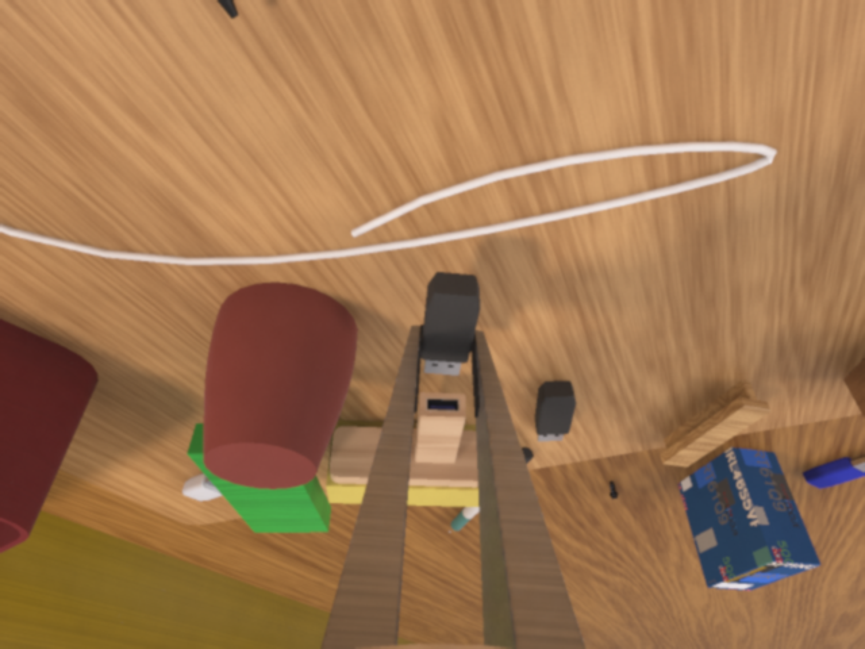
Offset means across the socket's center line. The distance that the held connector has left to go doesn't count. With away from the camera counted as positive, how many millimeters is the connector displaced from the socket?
-6.8 mm
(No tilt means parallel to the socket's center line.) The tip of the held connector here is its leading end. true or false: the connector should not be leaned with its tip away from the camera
true
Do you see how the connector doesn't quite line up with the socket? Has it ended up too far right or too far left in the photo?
It's ended up too far left.
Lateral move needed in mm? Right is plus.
2.5 mm
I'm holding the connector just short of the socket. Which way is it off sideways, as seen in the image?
Left.
